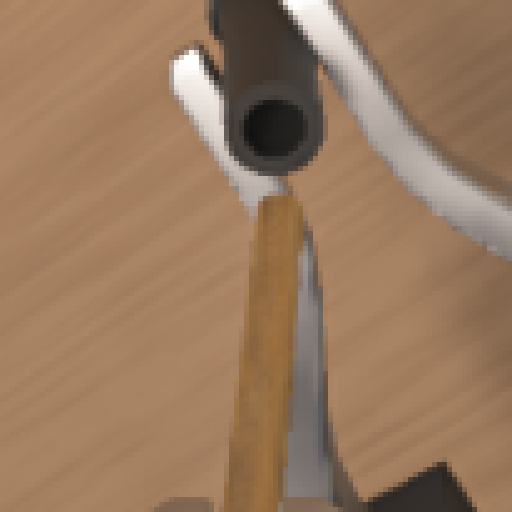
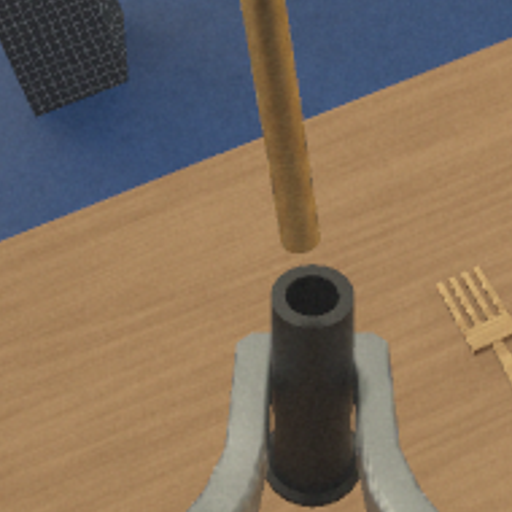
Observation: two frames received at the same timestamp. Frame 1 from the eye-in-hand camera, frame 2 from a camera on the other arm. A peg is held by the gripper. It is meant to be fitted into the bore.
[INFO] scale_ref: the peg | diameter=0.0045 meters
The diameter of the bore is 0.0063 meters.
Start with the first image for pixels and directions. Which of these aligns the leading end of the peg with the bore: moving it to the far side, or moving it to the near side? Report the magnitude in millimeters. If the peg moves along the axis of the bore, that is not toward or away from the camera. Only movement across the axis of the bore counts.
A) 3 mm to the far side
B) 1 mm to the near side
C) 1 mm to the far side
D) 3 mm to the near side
D
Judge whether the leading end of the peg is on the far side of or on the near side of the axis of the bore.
far side
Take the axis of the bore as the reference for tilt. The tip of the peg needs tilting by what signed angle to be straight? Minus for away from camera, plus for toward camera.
-3.5°
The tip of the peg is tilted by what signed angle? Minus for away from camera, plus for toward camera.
+3.5°
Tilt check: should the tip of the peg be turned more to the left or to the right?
left
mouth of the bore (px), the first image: (274, 130)
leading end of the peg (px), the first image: (280, 213)
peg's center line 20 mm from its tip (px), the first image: (266, 363)
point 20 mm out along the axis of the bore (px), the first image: (284, 247)
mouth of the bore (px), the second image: (312, 294)
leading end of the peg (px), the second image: (300, 239)
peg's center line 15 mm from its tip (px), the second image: (283, 127)
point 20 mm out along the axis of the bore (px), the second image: (312, 153)
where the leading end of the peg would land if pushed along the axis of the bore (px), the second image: (301, 310)
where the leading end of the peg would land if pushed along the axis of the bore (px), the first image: (275, 155)
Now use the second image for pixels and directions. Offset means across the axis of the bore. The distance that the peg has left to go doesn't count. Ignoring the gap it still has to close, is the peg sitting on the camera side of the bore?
Yes
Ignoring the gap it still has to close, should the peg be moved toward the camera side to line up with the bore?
No
